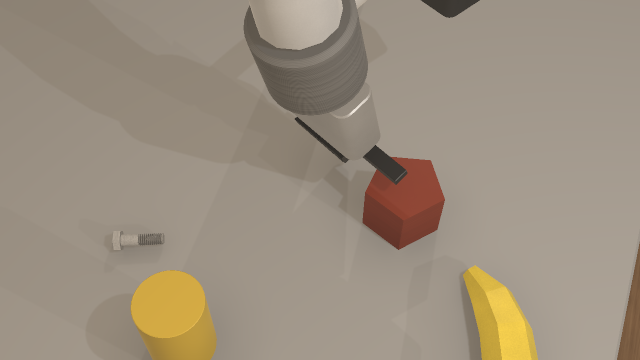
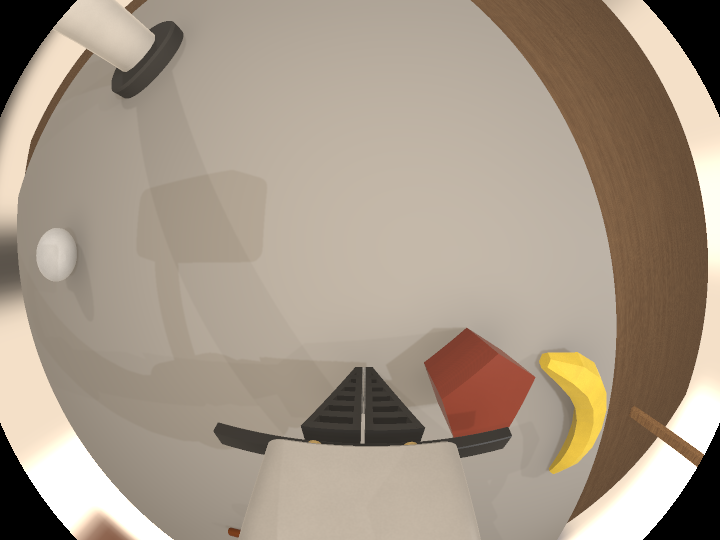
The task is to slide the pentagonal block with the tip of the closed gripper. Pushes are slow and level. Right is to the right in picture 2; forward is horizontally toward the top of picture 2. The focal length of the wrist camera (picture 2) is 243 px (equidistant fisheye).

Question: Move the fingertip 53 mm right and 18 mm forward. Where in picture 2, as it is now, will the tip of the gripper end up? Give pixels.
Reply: (460, 337)

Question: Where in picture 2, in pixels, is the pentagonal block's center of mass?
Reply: (476, 384)

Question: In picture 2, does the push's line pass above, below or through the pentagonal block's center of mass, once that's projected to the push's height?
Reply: Above it

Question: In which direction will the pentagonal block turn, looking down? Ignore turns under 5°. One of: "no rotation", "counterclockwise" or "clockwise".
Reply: clockwise
